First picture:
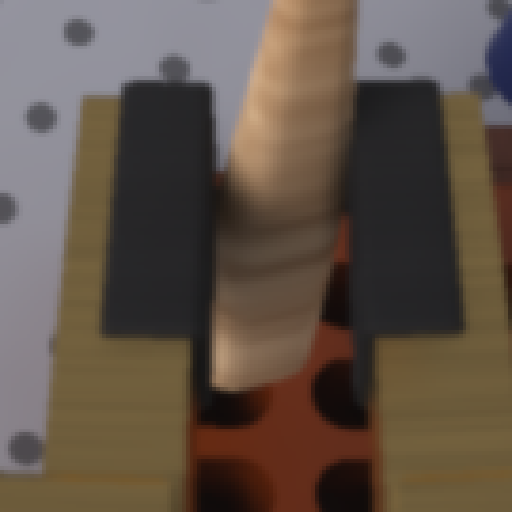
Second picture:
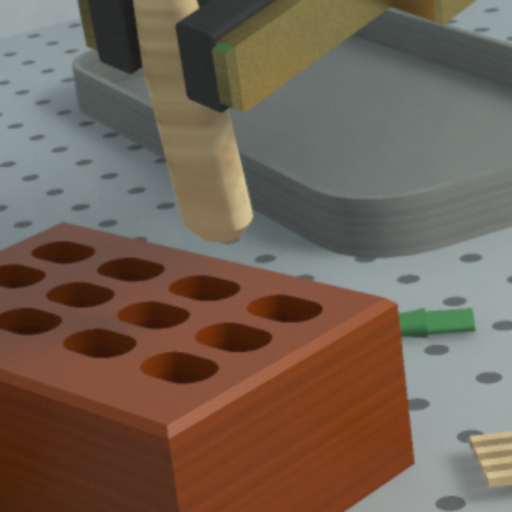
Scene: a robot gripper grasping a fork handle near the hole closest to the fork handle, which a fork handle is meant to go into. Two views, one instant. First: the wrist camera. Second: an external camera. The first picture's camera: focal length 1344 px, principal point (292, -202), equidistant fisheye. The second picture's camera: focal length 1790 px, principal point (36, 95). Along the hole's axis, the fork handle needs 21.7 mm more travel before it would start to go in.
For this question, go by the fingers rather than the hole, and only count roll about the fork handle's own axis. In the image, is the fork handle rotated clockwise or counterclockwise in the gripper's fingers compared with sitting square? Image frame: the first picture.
counterclockwise
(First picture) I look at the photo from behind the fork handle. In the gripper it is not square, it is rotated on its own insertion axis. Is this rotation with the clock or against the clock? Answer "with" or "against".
against
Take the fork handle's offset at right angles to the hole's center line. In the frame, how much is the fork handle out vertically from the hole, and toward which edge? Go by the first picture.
1.8 mm, toward the bottom edge
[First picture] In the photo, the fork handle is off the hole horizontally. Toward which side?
The right side
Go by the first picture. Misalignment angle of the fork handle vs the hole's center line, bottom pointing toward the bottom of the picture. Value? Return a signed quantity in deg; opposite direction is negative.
+12.4
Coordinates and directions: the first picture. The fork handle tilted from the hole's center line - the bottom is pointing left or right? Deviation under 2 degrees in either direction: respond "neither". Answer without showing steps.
Right
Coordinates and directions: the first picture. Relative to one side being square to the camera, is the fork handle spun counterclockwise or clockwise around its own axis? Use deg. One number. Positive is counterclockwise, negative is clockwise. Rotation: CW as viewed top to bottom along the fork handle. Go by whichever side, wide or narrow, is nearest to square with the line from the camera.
+27.6
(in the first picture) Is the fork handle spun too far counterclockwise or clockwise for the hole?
Counterclockwise
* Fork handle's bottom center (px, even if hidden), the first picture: (251, 367)
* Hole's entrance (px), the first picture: (215, 390)
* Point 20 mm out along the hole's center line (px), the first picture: (239, 358)
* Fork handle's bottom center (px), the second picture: (221, 234)
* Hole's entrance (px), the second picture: (233, 337)
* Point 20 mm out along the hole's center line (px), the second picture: (220, 245)
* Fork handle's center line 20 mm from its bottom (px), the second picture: (201, 151)
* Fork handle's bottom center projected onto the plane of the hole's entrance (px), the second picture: (234, 332)
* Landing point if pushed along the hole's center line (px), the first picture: (224, 402)
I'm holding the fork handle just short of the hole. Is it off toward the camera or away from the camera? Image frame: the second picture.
It's off away from the camera.
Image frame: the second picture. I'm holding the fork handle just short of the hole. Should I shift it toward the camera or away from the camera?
I should shift it toward the camera.
